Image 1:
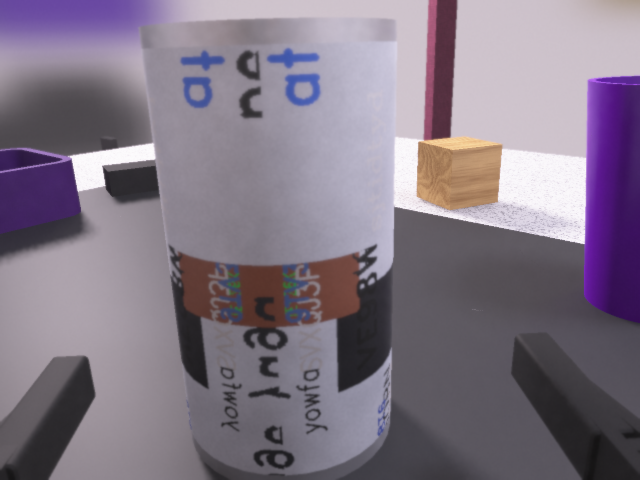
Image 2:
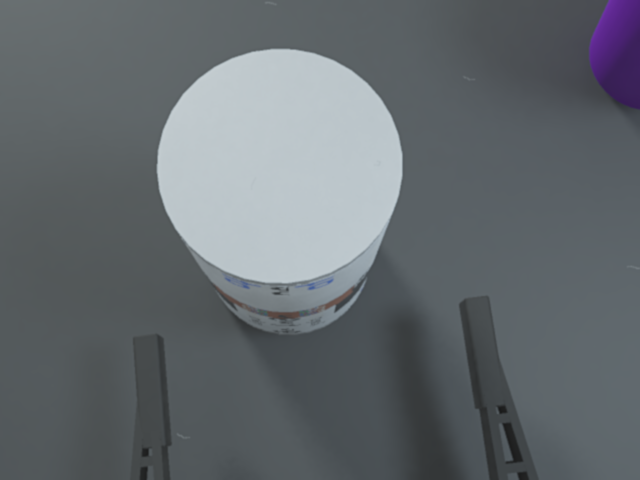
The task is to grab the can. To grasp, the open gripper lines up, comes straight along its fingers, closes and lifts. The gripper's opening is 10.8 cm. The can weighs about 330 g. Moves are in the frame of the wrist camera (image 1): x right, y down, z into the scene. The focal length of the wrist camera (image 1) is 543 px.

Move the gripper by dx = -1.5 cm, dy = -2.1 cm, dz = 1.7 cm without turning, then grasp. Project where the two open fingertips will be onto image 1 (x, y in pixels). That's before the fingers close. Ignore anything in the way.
[65, 287] and [441, 270]

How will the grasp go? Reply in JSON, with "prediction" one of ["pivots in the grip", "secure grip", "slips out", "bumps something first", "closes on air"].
{"prediction": "secure grip"}
